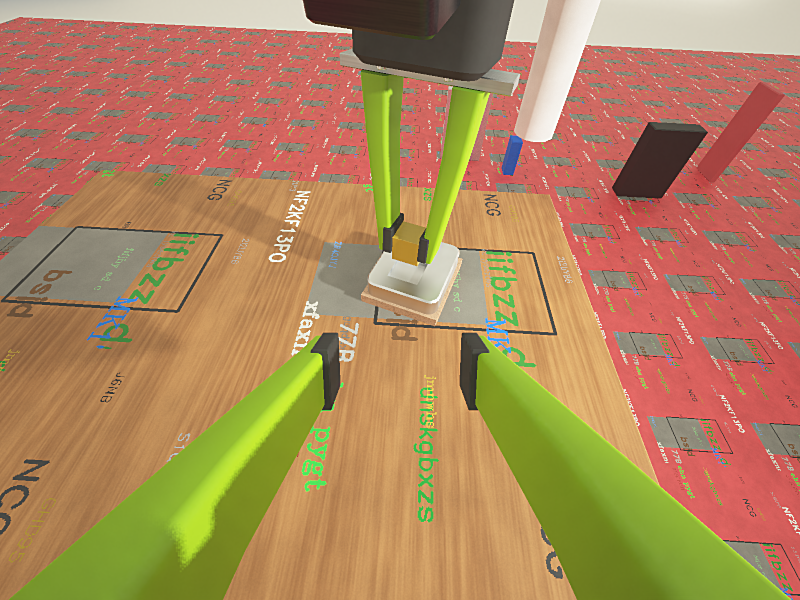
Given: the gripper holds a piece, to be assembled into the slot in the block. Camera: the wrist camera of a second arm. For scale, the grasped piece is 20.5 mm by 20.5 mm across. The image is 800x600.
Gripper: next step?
It's lined up and straight, so guide it straight in.
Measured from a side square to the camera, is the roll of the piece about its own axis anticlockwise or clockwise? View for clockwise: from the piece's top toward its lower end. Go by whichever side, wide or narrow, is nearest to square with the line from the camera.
clockwise
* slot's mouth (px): [408, 269]
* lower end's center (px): [409, 254]
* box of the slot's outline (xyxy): [387, 255, 428, 285]
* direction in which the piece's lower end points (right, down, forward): [-0.03, 0.64, 0.77]
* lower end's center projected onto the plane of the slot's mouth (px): [408, 268]
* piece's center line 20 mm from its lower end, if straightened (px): [410, 234]
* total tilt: 0°
